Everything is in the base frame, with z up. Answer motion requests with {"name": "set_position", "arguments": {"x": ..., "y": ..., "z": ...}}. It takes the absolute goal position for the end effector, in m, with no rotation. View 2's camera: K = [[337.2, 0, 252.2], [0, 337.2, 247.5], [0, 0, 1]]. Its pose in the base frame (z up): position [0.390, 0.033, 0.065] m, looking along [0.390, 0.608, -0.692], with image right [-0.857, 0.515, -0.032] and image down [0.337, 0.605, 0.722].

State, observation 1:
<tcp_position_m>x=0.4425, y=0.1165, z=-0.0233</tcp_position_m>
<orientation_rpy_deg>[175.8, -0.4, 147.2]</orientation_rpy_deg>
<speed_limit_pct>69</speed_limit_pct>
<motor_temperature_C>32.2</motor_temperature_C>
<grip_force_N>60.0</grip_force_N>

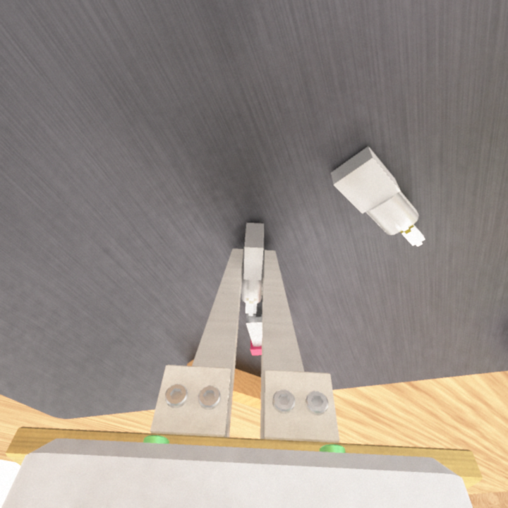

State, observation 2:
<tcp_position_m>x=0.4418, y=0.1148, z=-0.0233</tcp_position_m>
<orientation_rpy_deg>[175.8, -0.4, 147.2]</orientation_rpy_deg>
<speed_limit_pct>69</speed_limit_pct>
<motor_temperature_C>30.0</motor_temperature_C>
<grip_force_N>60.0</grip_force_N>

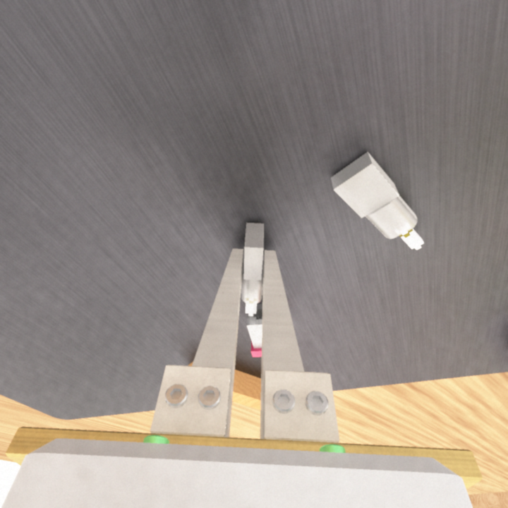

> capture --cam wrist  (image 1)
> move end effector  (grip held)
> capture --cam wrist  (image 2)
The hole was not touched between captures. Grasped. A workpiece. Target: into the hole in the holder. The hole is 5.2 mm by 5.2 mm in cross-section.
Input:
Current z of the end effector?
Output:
-0.0233

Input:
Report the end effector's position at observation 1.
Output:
x=0.4425, y=0.1165, z=-0.0233

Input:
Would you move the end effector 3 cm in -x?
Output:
{"name": "set_position", "arguments": {"x": 0.4118, "y": 0.1148, "z": -0.0233}}
